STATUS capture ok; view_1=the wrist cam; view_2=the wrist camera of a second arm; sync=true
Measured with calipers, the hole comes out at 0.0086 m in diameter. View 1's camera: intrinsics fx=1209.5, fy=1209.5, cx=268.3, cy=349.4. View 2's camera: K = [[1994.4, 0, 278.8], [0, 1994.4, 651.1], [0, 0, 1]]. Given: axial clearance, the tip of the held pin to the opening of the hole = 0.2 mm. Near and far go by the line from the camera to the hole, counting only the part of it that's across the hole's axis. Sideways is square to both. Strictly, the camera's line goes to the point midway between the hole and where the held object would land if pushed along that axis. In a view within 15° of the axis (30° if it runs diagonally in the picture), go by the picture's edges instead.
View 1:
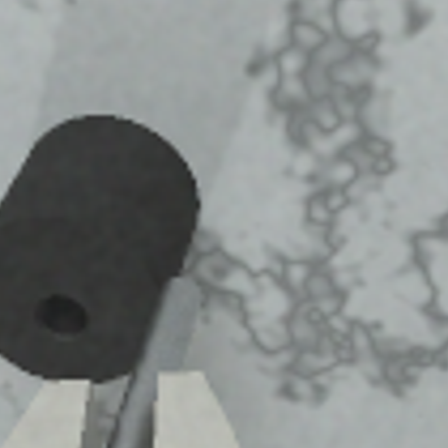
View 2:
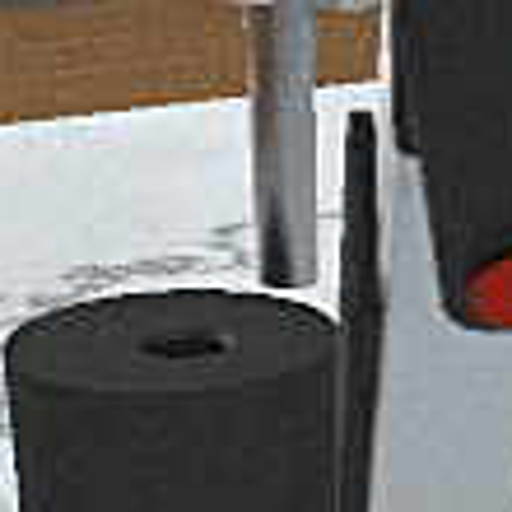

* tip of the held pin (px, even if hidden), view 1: (181, 293)
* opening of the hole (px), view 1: (62, 318)
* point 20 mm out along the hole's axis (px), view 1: (30, 388)
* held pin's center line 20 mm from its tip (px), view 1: (158, 365)
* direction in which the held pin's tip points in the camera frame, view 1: [0.13, -0.61, 0.78]
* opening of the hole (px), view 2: (187, 342)
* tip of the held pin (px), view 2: (287, 283)
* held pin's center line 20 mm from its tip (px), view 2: (282, 108)
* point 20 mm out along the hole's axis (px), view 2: (176, 155)
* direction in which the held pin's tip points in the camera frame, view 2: [0.03, 0.89, 0.45]
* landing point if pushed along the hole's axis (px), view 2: (287, 284)
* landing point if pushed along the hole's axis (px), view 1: (182, 293)
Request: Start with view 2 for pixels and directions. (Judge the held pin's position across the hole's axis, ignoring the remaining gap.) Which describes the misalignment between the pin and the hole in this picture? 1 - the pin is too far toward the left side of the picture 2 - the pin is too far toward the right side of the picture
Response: 2
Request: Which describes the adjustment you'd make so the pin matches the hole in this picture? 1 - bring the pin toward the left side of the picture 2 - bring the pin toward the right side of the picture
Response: 1
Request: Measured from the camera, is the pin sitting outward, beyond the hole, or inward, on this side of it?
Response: Outward
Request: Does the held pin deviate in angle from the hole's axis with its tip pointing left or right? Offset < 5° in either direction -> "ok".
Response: ok
